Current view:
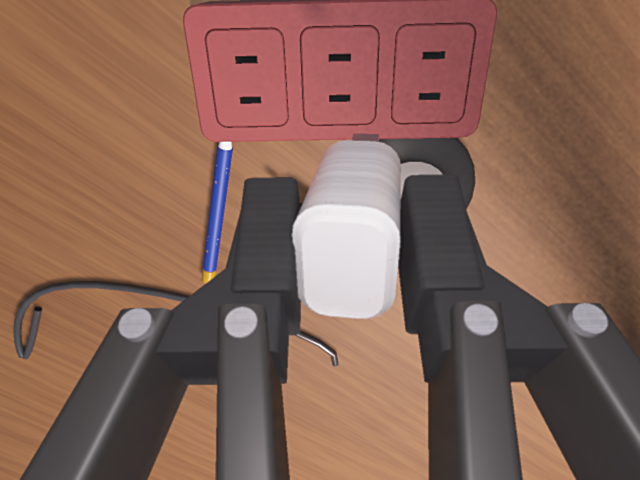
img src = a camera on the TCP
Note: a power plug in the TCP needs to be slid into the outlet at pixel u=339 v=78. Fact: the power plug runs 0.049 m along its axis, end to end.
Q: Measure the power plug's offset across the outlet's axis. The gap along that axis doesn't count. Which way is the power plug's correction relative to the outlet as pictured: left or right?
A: Left

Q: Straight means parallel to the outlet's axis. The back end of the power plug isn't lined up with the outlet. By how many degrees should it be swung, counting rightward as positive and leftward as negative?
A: +9°

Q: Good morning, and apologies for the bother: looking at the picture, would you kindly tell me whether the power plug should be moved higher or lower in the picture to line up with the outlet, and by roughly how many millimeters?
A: Higher, by 11.6 mm
